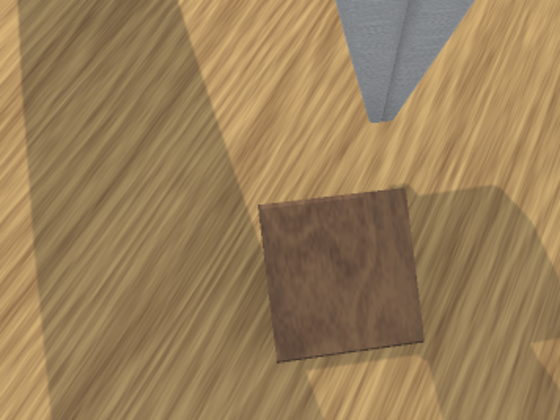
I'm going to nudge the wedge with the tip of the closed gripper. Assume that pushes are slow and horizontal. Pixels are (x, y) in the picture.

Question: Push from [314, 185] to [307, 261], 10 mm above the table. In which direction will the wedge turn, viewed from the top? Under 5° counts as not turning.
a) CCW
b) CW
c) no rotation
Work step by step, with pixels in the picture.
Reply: In the picture, it goes mostly down.
The center of mass is at [338, 261].
The push's line passes left of the center of mass.
Pushing down, left of the center of mass, turns it counterclockwise.
Answer: a
